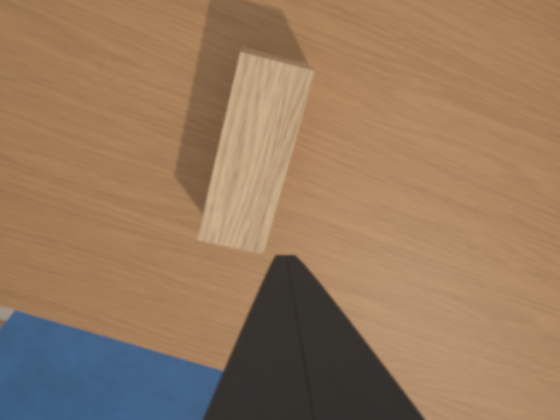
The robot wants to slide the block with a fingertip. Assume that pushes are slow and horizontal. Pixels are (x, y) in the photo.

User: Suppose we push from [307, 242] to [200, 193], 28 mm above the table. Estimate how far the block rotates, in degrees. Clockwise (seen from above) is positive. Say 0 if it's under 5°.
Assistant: 41
